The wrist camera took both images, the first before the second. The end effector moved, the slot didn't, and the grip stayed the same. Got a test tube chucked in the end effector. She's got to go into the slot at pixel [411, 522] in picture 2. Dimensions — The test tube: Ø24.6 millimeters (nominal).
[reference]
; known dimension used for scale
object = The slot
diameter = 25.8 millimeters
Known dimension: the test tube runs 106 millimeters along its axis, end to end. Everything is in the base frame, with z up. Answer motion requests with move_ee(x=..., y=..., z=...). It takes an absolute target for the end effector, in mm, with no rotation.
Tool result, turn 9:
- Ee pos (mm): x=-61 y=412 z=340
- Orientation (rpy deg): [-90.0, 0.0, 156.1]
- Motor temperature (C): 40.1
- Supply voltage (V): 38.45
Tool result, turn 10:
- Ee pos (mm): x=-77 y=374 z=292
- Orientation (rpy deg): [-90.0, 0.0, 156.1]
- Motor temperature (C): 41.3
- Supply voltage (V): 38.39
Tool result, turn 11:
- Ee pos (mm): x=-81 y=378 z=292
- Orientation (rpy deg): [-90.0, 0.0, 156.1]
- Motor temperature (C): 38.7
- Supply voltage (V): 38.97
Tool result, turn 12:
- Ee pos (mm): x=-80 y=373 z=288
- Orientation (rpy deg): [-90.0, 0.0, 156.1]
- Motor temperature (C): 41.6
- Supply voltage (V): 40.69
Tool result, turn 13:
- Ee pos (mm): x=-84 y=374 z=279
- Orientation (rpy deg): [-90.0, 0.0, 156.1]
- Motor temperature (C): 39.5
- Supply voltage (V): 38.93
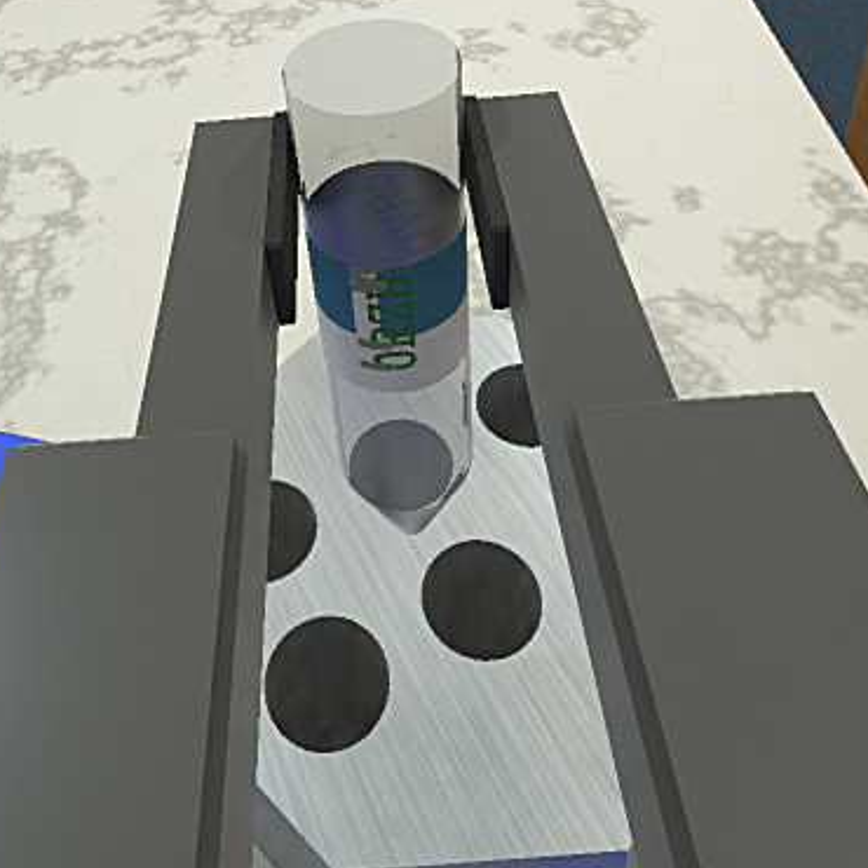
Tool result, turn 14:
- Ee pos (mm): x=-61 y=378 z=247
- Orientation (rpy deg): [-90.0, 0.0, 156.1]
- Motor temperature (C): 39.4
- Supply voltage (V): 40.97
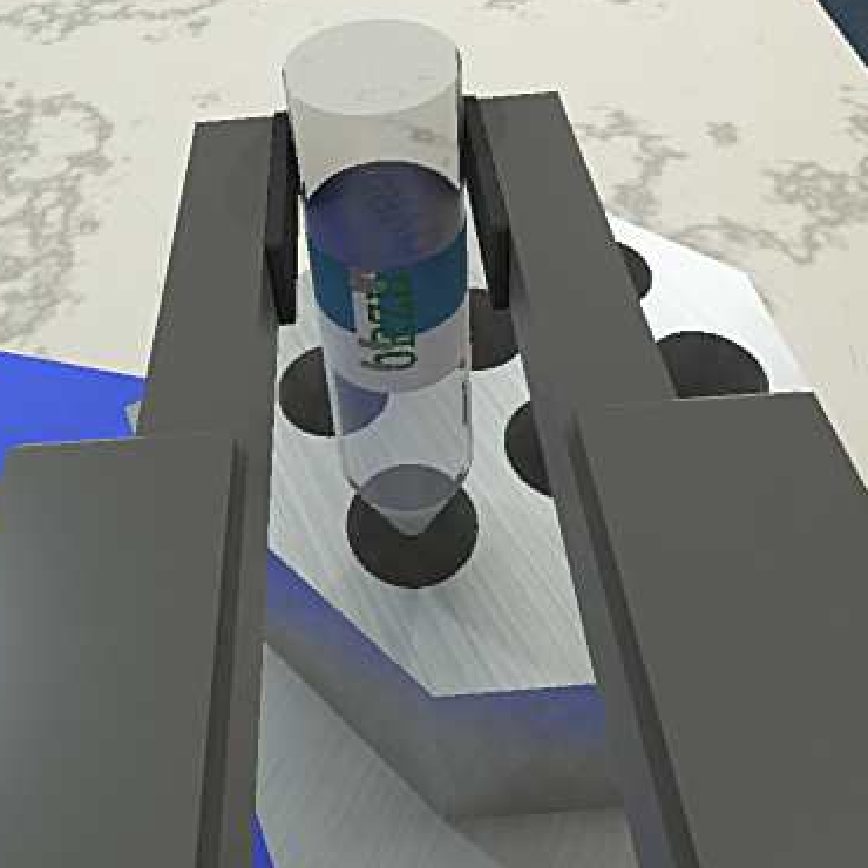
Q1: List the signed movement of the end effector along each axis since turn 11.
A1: x=20 y=0 z=-45

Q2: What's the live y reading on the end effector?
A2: 378 mm

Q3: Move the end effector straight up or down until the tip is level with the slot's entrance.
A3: move_ee(x=-61, y=378, z=247)
